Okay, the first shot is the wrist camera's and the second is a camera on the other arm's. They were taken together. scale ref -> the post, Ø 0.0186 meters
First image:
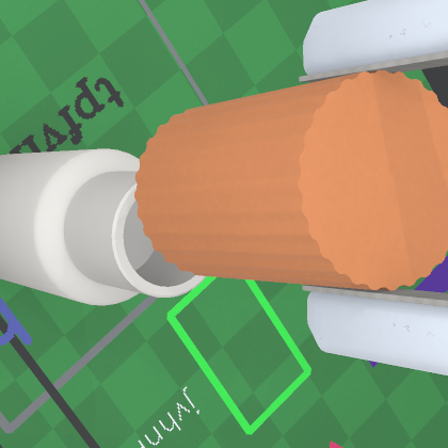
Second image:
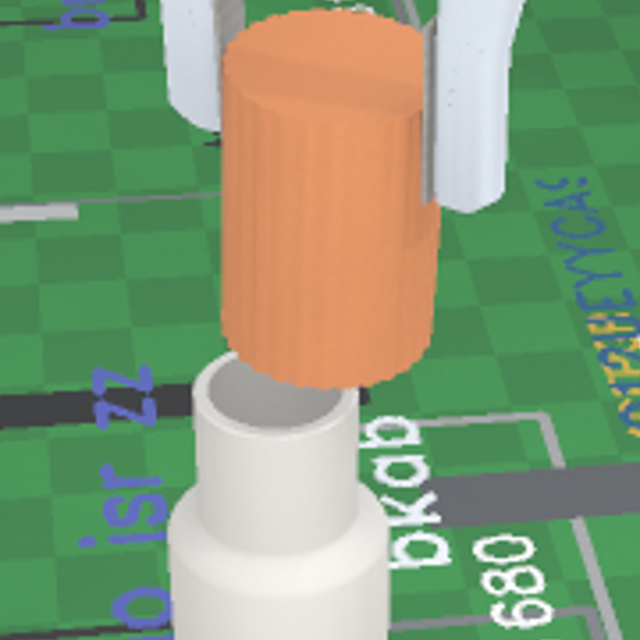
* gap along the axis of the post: 0.0104 m

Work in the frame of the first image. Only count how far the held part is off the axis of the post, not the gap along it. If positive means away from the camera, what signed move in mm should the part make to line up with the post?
+0.9 mm

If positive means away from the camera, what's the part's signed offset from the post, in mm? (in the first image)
-0.9 mm
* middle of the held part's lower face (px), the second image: (326, 325)
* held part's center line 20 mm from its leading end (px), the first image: (309, 185)

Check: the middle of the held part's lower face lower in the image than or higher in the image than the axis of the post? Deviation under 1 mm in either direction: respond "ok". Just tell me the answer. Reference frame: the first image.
higher

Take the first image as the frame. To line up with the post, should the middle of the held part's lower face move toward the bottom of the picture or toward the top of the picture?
down

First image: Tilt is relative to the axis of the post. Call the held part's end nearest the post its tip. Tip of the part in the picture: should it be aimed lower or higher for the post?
higher
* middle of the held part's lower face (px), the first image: (208, 191)
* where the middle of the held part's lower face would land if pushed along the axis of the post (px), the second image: (327, 404)
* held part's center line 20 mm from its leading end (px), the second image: (333, 167)
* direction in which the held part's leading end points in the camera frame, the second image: [-0.09, 0.72, 0.68]
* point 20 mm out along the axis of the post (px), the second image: (271, 234)
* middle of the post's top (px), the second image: (275, 388)

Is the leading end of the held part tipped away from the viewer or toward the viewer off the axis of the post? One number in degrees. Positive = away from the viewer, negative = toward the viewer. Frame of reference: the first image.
-1
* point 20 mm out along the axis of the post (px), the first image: (253, 244)
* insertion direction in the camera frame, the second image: [-0.05, 0.75, 0.66]
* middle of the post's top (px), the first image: (169, 234)
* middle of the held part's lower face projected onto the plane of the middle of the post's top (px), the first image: (167, 190)
